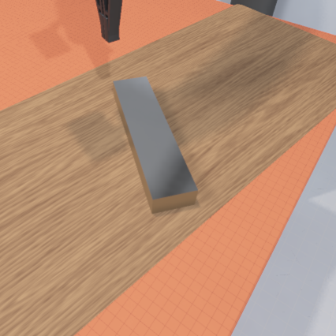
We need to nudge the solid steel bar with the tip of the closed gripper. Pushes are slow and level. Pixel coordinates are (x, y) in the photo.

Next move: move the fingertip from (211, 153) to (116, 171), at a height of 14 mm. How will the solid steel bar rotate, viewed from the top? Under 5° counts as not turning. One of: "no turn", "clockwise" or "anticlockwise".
clockwise
